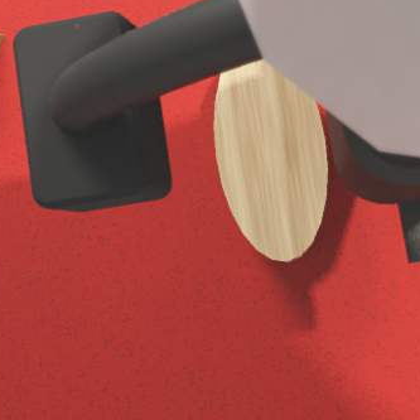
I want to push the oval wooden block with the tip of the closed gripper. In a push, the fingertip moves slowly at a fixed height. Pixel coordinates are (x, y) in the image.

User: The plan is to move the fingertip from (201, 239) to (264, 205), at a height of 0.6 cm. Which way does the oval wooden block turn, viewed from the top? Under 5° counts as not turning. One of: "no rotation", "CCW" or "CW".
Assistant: CCW
